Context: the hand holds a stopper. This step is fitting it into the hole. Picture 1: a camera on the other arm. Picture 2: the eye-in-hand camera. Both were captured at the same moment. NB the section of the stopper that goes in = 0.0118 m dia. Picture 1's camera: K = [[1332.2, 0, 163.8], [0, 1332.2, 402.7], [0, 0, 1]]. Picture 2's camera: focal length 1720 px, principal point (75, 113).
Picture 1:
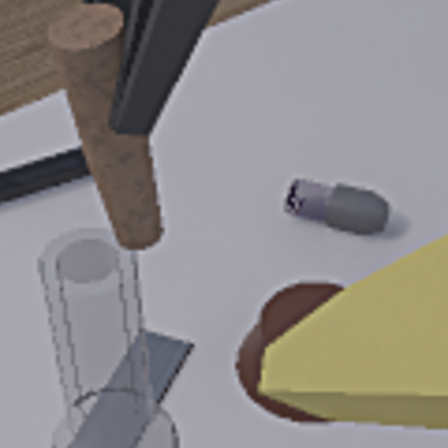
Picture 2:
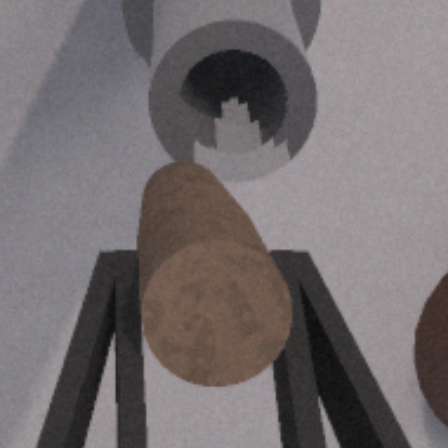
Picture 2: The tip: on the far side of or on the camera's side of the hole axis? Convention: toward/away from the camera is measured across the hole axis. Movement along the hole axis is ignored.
Far side
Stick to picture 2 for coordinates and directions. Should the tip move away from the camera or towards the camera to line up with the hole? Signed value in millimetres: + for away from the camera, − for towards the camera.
-9
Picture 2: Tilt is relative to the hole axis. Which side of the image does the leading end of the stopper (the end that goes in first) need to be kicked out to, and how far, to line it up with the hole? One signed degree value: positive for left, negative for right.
-4°
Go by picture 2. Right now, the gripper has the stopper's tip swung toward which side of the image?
Left
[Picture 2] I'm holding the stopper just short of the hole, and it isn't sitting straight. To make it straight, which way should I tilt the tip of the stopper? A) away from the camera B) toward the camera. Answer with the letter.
B
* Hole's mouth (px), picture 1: (87, 260)
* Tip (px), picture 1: (140, 234)
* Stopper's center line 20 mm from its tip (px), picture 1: (118, 150)
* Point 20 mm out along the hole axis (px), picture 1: (76, 181)
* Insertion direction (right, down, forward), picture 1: [0.06, 0.64, 0.77]
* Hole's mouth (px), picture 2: (232, 102)
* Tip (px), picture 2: (183, 201)
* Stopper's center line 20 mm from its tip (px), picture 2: (195, 243)
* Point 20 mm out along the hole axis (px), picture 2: (238, 152)
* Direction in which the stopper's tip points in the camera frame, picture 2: [0.00, -0.15, 0.99]
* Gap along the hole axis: 8 mm
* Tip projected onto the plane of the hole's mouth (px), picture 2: (182, 180)
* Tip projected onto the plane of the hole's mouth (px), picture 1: (143, 263)
